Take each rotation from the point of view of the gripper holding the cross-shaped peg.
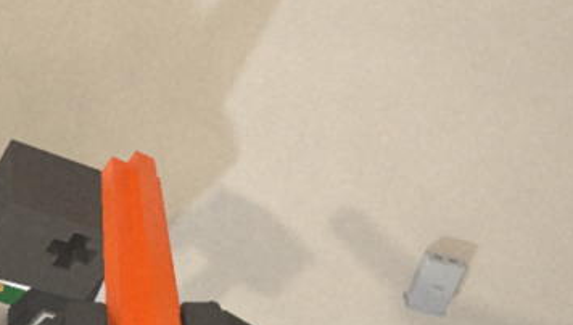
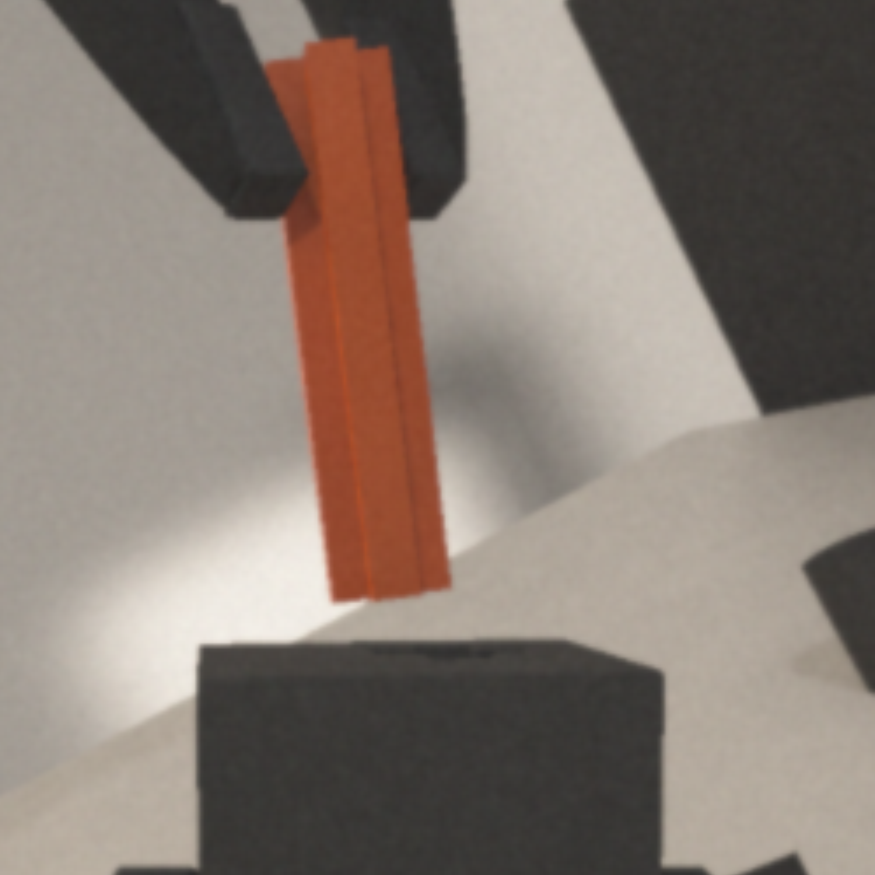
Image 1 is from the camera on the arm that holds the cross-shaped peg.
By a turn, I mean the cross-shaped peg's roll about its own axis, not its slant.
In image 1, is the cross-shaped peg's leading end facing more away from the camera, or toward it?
away
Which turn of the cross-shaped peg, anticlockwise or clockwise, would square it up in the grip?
anticlockwise
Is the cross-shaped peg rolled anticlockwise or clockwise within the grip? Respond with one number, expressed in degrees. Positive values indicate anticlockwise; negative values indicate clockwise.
-29
